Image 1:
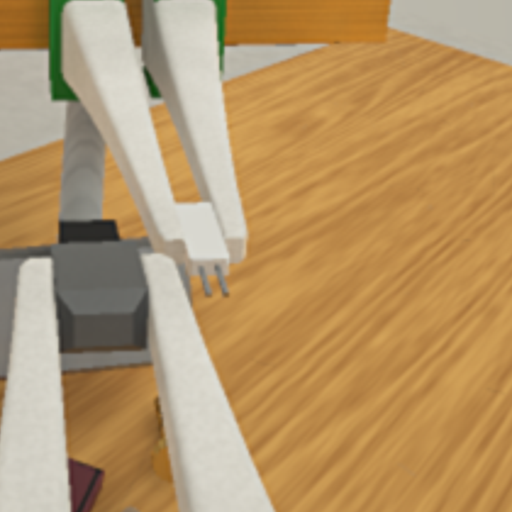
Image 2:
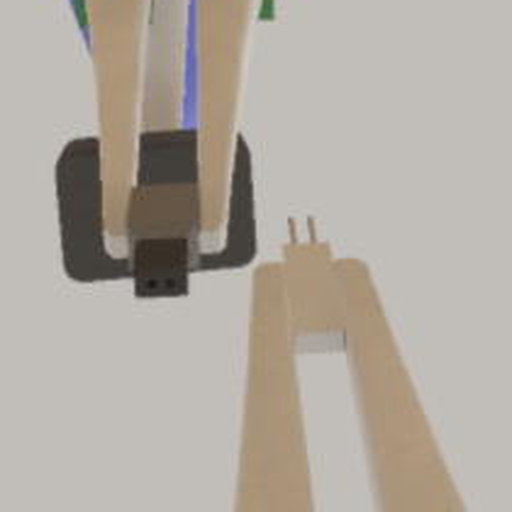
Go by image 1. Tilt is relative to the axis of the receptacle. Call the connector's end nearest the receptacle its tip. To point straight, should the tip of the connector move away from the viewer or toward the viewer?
toward
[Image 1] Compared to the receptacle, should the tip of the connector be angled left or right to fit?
Right.
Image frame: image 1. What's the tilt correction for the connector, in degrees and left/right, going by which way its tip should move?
2° right
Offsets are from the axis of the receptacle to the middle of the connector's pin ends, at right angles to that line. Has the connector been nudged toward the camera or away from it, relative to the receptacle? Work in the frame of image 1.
Away from it
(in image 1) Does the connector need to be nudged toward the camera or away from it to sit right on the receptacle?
Toward it
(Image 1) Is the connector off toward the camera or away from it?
away
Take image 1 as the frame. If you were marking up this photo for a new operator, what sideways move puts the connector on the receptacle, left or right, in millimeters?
Left, 15.3 mm
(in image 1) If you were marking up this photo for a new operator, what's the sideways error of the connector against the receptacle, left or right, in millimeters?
Right, 15.3 mm
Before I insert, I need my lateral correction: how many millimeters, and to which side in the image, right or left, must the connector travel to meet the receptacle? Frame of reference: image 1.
15.3 mm, left
